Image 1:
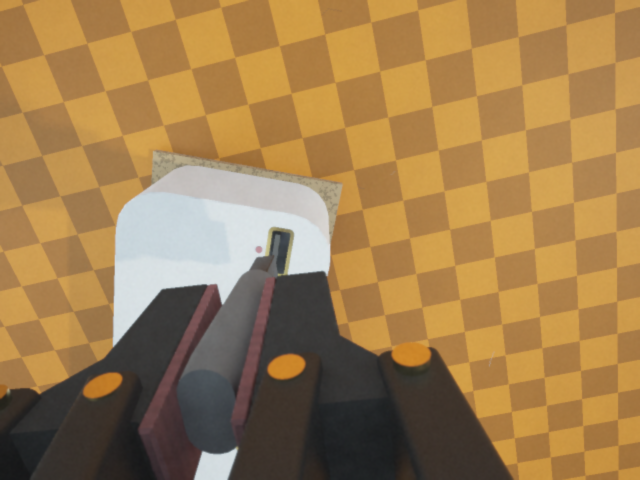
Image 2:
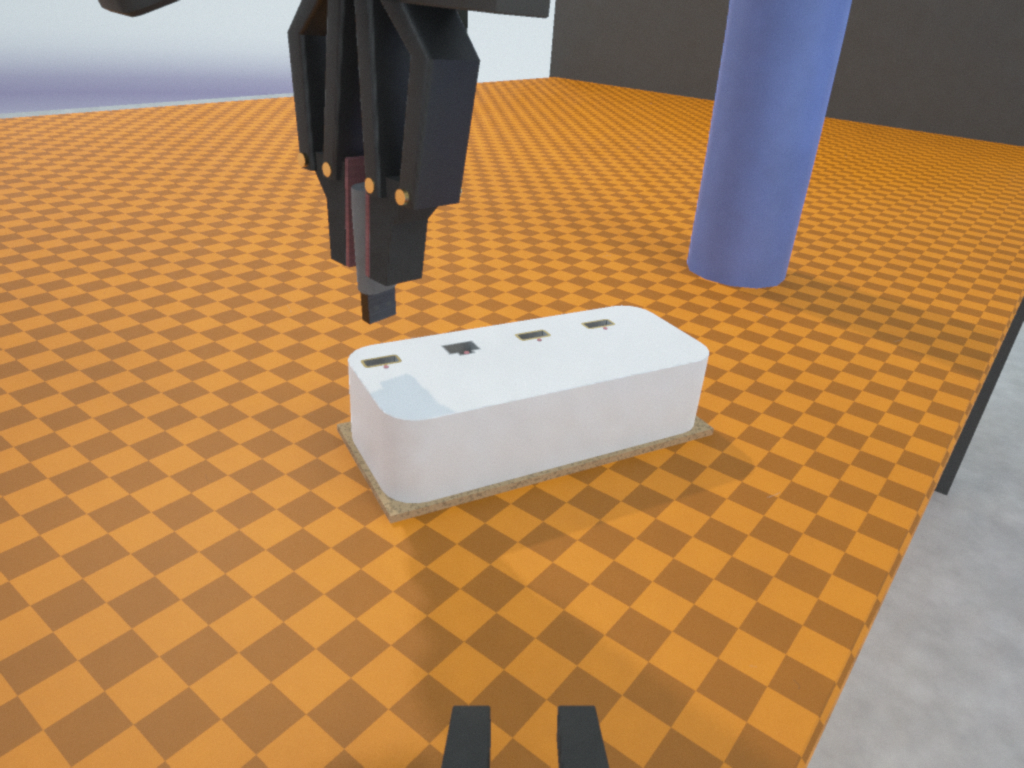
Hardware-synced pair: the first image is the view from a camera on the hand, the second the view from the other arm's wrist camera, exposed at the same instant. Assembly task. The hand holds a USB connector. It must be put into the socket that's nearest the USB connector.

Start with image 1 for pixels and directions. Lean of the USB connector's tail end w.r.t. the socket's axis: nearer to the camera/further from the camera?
nearer
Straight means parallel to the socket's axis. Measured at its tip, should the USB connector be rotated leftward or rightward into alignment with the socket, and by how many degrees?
Leftward, 4°
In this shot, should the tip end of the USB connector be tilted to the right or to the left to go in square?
It should be tilted to the left.
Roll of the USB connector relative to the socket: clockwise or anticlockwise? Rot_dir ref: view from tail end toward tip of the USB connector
anticlockwise
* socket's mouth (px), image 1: (278, 252)
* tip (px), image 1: (269, 279)
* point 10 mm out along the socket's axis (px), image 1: (274, 267)
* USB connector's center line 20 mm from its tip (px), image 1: (252, 318)
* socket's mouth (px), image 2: (381, 361)
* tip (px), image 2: (379, 317)
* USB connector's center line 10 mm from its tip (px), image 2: (378, 292)
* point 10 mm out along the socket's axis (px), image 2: (380, 336)
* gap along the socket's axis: 18.0 mm
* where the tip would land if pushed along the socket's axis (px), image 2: (380, 362)
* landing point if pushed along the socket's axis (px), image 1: (276, 250)
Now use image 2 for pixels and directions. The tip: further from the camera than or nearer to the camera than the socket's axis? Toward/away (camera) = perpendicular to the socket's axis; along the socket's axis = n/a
nearer
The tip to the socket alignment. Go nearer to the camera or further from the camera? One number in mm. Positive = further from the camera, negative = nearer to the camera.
+0.7
